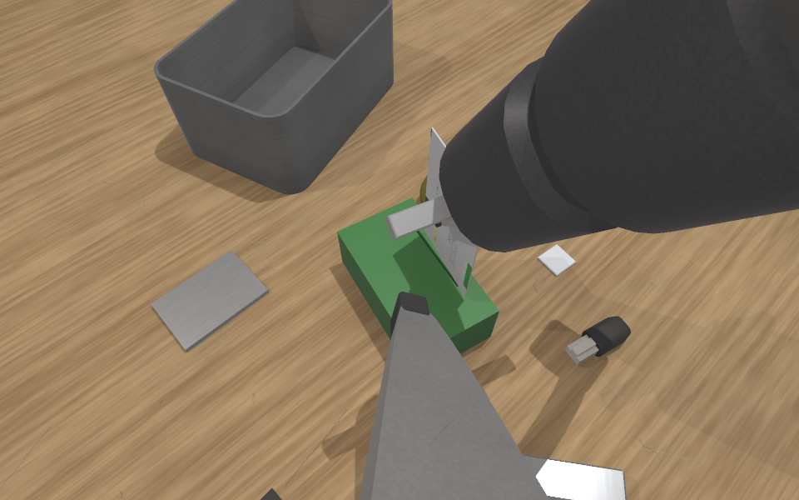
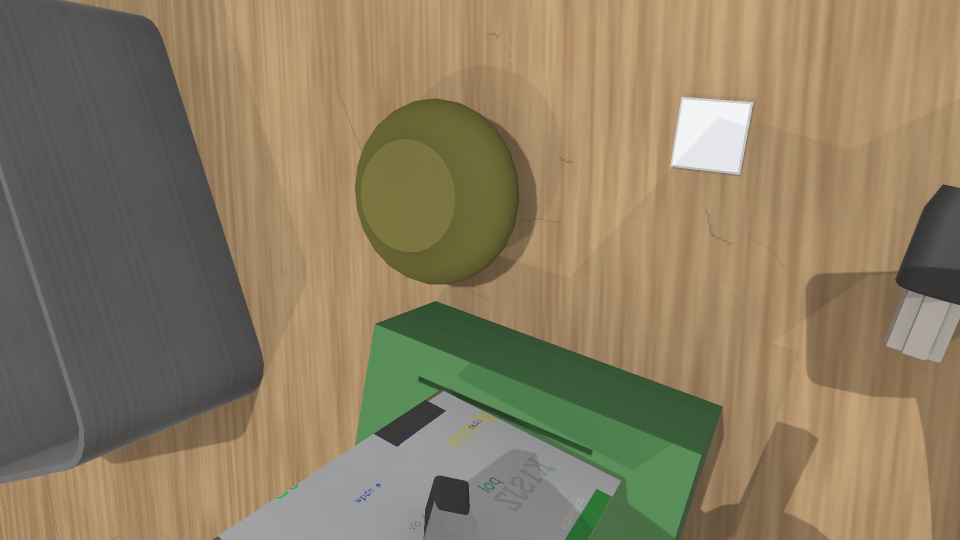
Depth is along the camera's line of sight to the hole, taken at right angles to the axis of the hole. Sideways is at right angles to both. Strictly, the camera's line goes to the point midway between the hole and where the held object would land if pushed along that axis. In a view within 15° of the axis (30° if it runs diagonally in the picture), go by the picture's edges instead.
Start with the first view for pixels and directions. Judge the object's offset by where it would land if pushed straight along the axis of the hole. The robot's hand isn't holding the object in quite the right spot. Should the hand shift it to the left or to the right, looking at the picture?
It should shift it to the left.
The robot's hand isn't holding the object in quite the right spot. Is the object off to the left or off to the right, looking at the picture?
It's off to the right.
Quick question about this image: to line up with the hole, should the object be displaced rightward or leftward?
It should be displaced leftward.
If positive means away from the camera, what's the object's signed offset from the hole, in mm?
-8.0 mm
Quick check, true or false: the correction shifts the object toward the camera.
False
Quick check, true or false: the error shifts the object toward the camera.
True
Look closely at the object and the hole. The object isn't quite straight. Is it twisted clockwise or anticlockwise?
clockwise
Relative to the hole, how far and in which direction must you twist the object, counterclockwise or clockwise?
Twist it 5° counterclockwise.
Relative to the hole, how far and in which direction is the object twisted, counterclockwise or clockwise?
It's twisted 5° clockwise.
